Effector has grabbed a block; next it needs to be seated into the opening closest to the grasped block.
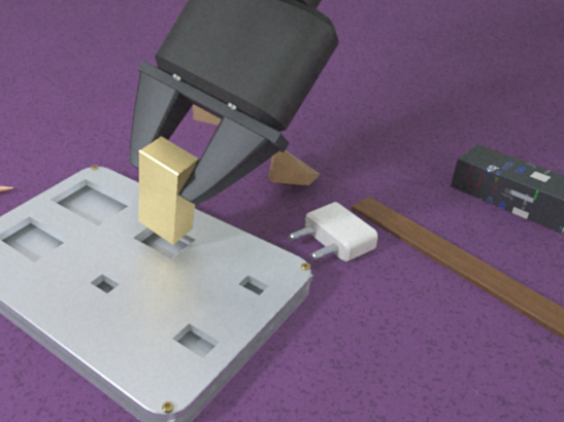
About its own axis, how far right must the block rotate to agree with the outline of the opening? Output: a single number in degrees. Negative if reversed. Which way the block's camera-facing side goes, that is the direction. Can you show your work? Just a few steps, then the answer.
Across its tip, its midline runs from x=148, y=214 to x=182, y=237
Matched to the opening, that would run from x=148, y=214 to x=182, y=237
So it's rolled about 0°
Answer: 0

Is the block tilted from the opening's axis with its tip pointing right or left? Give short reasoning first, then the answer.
Tip at x=165, y=225
30 mm back along its center line: x=167, y=184
If it were straight, that would be at x=161, y=178
The difference has a component of 5.3 px right
At about 1.97 px/mm, that's 5.3 / 1.97 = 2.7 mm
Its upper end leans asin(2.7 / 30) = 5° that way, so its tip points left
Answer: left

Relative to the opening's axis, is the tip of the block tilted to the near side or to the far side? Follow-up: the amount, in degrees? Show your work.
If it were straight, the block would be seen about 52° from end-on
It's seen about 43° from end-on
Its upper end leans 52 - 43 = 9° to the near side, so its tip points to the far side
Answer: far side, 9 degrees

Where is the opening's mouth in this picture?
x=164, y=238

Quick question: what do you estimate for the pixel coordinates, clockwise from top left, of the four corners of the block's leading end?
x=138, y=221, x=158, y=206, x=192, y=229, x=173, y=245

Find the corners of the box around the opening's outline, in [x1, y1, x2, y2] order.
[136, 222, 191, 256]

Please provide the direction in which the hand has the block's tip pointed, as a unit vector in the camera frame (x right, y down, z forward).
[-0.06, 0.73, 0.68]

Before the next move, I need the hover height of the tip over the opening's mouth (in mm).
8.7 mm

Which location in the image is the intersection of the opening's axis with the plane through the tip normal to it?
x=163, y=226

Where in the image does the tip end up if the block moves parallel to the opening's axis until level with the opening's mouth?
x=166, y=237
